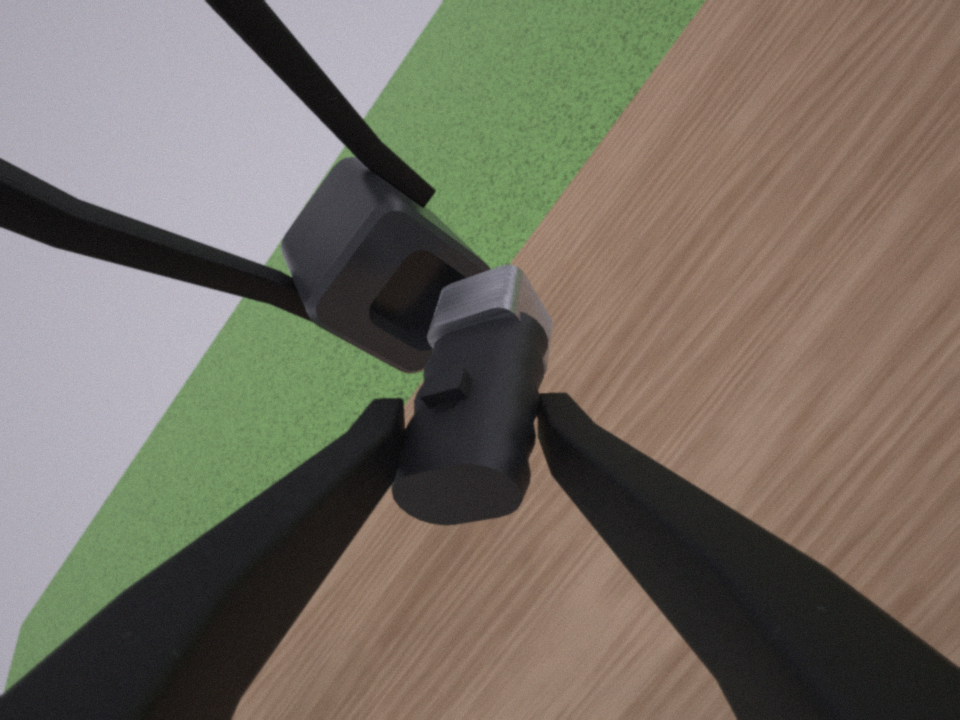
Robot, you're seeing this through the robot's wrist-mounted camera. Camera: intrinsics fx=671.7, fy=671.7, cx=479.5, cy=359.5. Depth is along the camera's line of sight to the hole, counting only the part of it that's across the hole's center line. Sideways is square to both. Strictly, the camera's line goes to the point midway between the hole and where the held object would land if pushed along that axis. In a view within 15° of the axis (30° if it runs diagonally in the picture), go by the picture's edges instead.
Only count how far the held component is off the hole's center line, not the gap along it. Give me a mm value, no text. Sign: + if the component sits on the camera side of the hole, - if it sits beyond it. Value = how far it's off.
3.4
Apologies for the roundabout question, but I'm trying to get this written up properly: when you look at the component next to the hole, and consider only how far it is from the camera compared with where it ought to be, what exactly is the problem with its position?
It's too close to the camera
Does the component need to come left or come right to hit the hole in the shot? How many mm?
Left, 15.7 mm
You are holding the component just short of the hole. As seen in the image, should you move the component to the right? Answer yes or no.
No
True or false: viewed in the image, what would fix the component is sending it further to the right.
False
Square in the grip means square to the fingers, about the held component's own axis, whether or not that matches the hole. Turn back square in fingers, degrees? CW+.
+28.2°
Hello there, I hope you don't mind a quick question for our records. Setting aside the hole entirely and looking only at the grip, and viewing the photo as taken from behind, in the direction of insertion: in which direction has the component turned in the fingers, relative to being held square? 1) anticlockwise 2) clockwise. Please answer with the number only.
1
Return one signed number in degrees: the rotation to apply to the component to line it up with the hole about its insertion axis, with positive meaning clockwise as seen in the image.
-17.3
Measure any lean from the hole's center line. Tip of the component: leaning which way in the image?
Right
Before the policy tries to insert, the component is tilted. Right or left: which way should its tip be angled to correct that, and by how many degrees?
Left, 33.2 degrees
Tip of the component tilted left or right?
Right
